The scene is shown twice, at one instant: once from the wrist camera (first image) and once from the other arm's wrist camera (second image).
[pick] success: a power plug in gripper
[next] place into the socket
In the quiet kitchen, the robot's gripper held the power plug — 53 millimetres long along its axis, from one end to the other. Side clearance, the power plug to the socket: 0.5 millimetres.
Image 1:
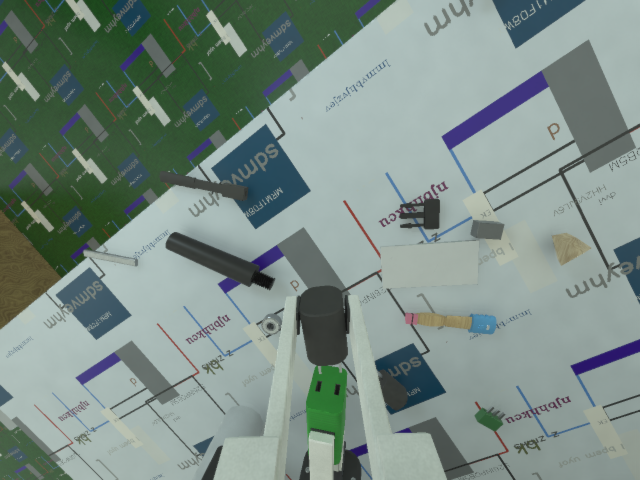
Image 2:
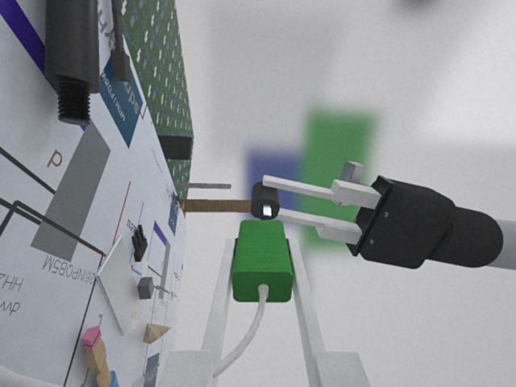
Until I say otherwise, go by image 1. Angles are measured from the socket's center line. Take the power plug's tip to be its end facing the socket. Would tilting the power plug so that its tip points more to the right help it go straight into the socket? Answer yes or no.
no
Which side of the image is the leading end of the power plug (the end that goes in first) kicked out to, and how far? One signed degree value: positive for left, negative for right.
-6°
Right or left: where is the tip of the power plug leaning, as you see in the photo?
right
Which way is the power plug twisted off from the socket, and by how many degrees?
Counterclockwise, 11°
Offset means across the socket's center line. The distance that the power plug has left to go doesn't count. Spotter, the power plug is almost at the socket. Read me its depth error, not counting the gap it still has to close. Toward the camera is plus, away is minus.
+4 mm
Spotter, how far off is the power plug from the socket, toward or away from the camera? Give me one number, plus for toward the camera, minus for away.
+4 mm
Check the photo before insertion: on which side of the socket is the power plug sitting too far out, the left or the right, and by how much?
The right, 2 mm
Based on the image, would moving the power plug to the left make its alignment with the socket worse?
No
